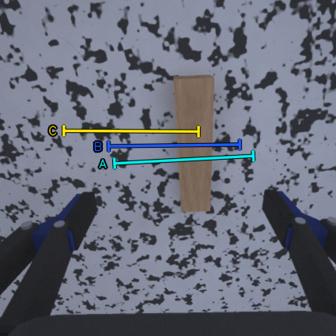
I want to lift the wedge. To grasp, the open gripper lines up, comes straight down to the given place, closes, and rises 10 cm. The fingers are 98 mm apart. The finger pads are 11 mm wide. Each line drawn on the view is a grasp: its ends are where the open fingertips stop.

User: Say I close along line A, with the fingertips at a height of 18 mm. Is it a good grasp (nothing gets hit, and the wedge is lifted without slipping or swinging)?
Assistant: No
